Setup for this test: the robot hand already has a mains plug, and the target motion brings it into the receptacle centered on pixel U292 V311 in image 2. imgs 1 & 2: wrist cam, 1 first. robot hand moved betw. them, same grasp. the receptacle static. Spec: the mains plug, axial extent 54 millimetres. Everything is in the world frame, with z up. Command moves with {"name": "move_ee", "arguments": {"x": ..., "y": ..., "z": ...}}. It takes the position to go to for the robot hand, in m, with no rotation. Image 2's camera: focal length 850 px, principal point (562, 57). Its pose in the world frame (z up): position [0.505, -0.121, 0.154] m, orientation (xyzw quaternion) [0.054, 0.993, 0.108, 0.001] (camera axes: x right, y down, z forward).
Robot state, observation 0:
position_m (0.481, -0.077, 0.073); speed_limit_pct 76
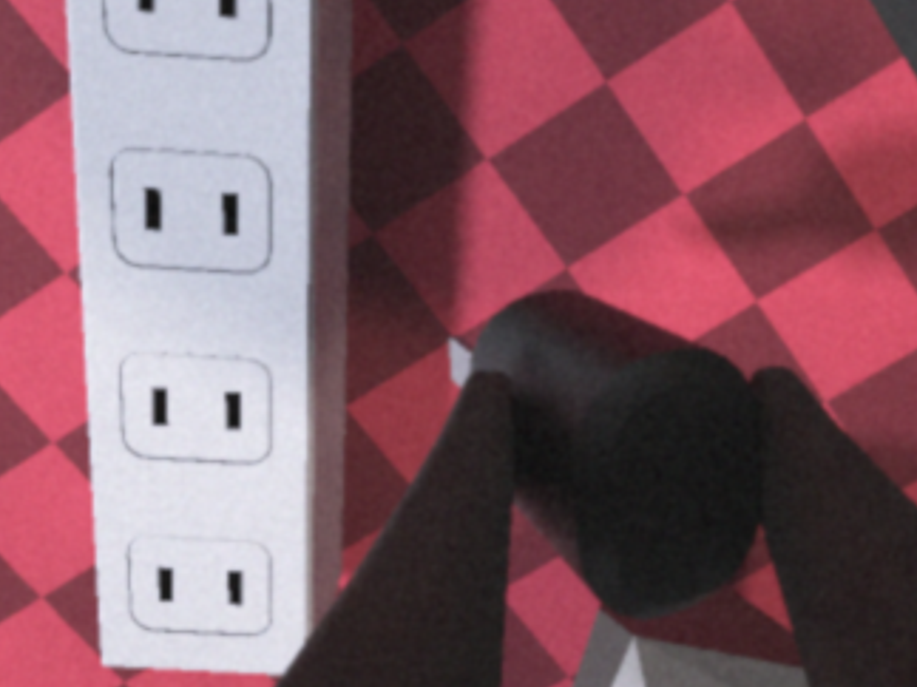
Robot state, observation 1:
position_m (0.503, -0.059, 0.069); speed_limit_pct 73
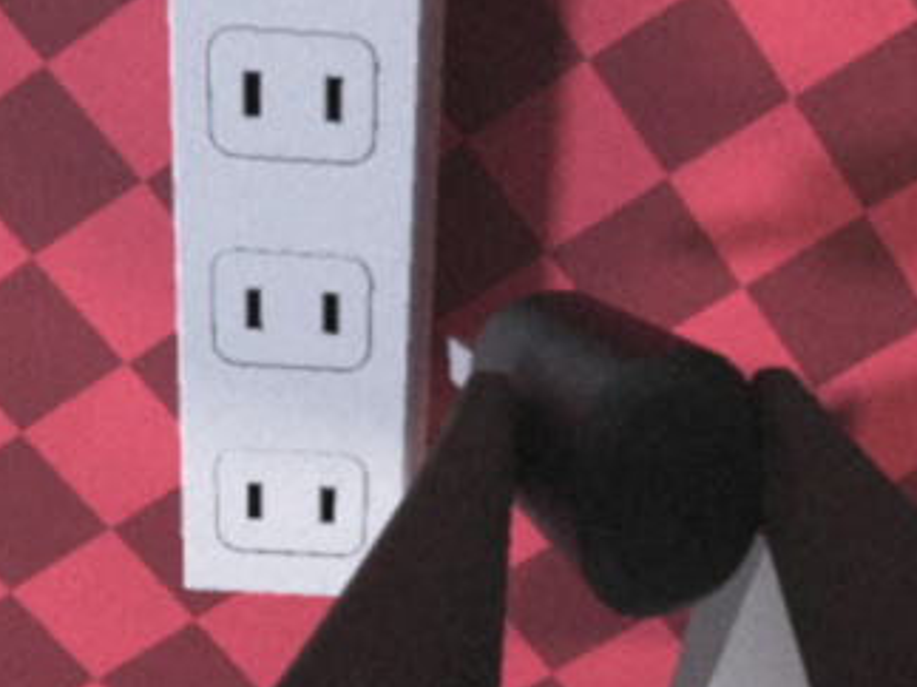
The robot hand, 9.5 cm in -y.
{"name": "move_ee", "arguments": {"x": 0.503, "y": -0.154, "z": 0.069}}
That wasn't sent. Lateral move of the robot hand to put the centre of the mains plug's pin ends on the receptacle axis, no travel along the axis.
{"name": "move_ee", "arguments": {"x": 0.537, "y": -0.064, "z": 0.069}}
